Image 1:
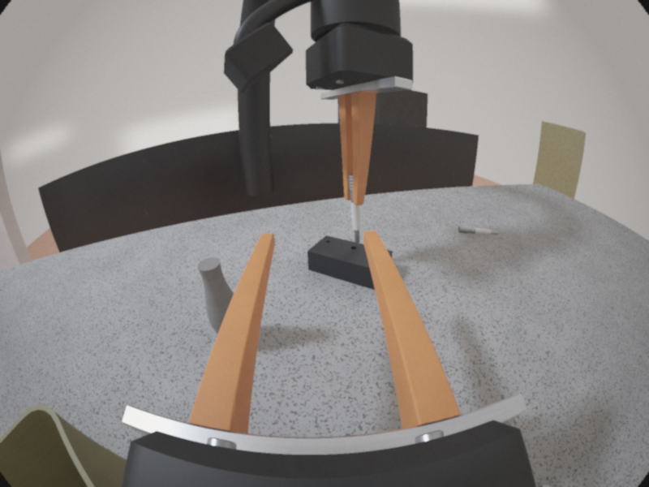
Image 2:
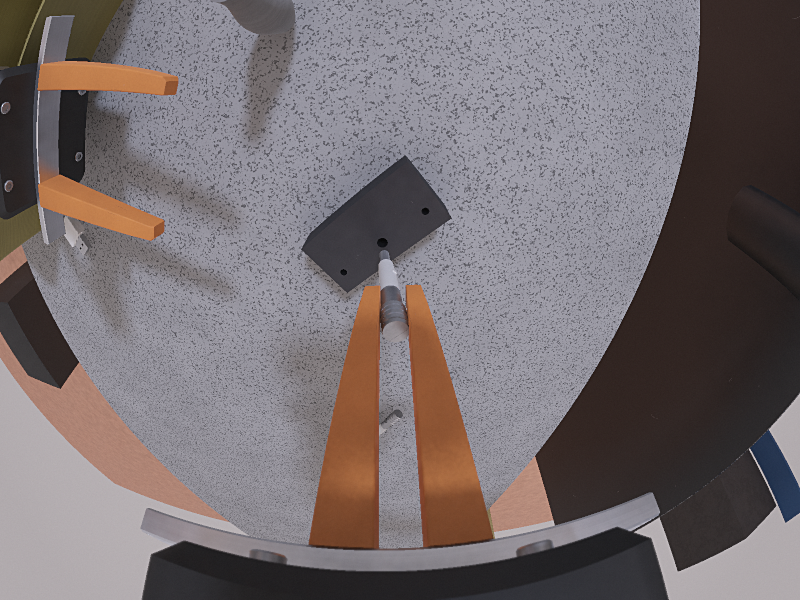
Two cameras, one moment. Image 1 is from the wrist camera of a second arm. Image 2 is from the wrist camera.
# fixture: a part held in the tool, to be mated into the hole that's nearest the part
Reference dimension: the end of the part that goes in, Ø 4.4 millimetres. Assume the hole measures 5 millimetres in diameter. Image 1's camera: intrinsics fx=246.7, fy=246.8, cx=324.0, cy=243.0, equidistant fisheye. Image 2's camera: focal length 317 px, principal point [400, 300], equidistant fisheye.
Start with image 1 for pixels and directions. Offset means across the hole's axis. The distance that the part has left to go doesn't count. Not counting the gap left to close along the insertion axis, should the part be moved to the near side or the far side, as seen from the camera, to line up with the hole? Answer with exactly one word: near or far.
near
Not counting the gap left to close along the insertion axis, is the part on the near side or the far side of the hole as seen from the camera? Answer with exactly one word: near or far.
far
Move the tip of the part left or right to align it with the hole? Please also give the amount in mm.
Left, 2.9 mm
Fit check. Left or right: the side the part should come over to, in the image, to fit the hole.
Left
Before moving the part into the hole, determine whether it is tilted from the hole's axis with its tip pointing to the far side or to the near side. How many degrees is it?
Near side, 2°
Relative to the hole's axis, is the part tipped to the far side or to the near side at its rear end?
Far side
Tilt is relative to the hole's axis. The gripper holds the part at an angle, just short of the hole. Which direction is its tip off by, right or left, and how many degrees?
Right, 5 degrees
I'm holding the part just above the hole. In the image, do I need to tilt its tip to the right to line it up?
No
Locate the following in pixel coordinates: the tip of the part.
[357, 241]
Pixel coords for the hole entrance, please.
[353, 247]
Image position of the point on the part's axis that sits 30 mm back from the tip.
[355, 208]
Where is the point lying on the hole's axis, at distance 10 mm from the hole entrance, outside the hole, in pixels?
[354, 237]
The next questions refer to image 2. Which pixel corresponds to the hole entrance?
[382, 242]
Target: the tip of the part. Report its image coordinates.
[384, 254]
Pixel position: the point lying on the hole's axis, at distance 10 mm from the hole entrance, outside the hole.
[382, 252]
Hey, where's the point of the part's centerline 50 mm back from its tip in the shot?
[393, 316]
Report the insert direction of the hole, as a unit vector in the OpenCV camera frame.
[-0.03, -0.57, 0.82]
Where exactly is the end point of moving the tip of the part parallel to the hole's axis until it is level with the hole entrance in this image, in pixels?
[384, 250]
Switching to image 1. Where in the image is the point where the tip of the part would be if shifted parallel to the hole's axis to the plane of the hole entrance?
[357, 246]
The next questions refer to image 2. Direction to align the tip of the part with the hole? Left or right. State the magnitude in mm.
Left, 1.0 mm
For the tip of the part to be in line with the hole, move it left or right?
Left
